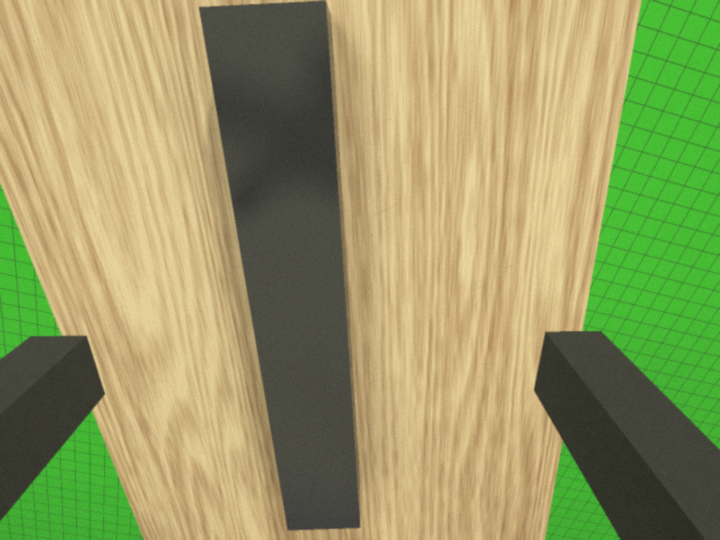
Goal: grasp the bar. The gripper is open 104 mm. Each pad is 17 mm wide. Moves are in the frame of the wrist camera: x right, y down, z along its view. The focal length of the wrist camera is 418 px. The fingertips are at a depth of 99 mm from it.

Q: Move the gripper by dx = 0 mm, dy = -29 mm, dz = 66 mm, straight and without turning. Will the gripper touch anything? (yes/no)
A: no

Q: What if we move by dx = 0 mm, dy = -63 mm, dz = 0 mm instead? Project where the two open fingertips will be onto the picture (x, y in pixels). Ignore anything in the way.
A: [99, 97] and [537, 93]

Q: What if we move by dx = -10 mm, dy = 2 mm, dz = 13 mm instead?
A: [90, 361] and [479, 357]
